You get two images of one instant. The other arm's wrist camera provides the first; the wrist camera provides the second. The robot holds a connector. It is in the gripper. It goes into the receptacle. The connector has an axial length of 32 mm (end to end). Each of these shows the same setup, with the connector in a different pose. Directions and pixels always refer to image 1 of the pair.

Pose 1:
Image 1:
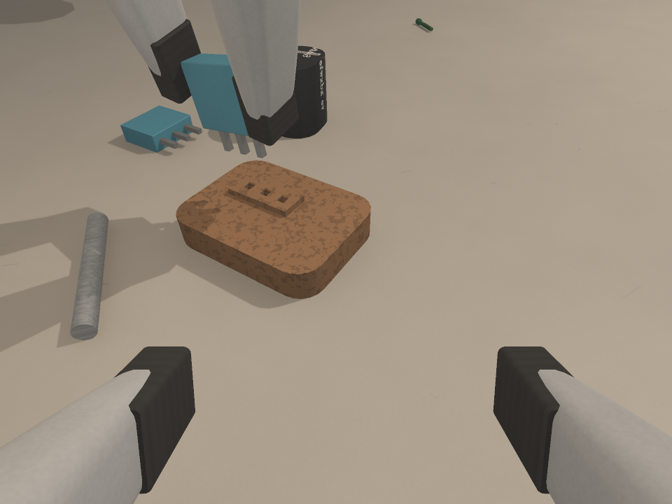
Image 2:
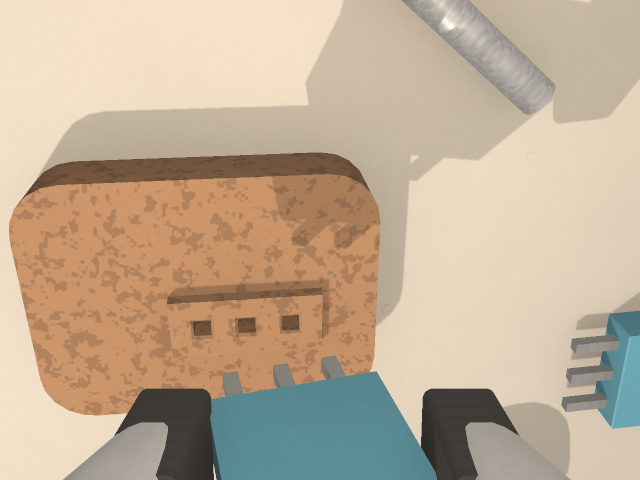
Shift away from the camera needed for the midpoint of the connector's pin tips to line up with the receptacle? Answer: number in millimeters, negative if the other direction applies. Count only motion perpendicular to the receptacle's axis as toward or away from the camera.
-2
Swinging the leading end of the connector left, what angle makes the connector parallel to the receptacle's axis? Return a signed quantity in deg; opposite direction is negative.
+6
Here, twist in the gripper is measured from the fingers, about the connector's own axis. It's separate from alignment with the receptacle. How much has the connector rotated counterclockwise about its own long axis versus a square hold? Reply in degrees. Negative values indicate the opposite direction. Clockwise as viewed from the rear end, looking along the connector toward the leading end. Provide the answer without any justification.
0
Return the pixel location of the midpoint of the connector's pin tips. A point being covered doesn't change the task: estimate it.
(245, 152)
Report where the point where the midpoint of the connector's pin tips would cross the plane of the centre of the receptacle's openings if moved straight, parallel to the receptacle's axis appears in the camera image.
(252, 189)

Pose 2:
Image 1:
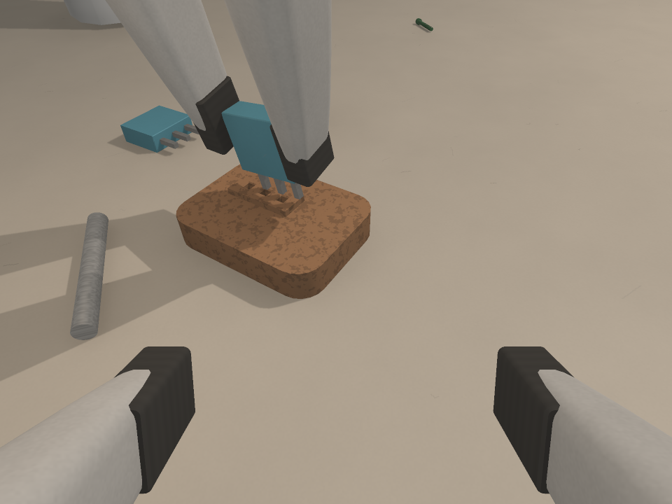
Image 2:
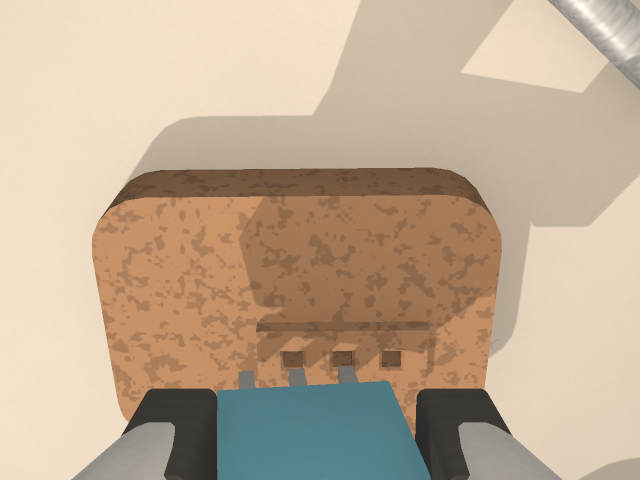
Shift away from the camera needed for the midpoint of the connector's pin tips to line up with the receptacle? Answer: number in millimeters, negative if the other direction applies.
+4
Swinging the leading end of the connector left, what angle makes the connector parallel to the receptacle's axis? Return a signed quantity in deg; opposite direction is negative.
+9
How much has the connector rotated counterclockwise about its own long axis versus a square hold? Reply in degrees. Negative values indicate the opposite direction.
-2
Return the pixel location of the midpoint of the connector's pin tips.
(282, 192)
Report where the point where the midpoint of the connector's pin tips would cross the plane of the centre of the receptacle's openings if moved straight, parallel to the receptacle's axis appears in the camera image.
(283, 196)

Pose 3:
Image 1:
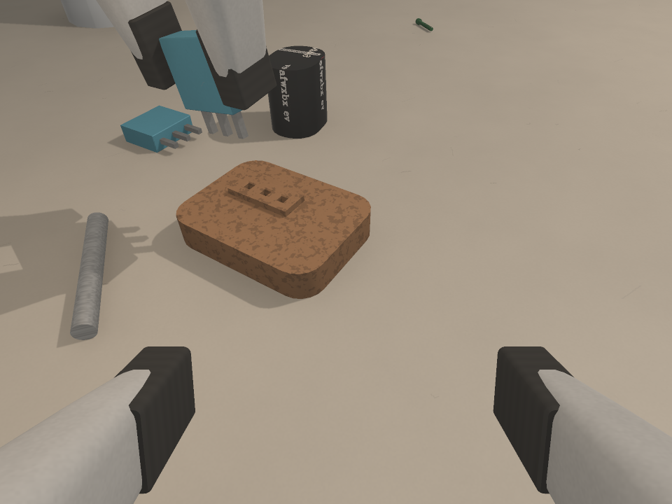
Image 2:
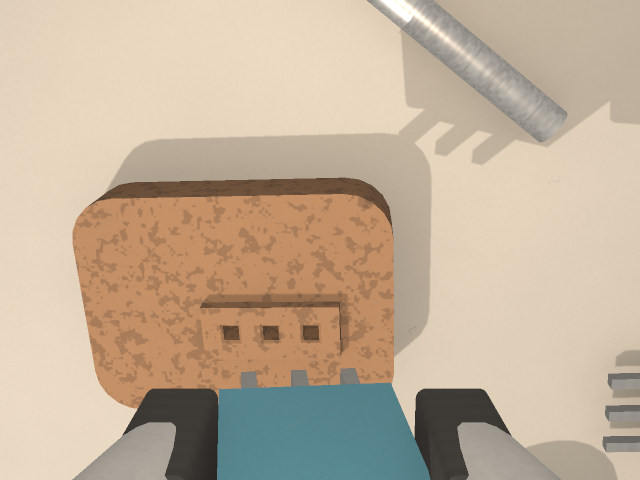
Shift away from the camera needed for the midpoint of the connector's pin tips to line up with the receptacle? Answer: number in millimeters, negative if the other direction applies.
-2
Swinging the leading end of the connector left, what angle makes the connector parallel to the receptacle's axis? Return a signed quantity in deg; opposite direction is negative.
+8
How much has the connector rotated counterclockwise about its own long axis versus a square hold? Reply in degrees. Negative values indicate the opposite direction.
-2
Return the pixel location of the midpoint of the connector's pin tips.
(228, 134)
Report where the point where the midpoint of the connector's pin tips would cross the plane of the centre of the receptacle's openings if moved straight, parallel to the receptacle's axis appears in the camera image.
(239, 191)
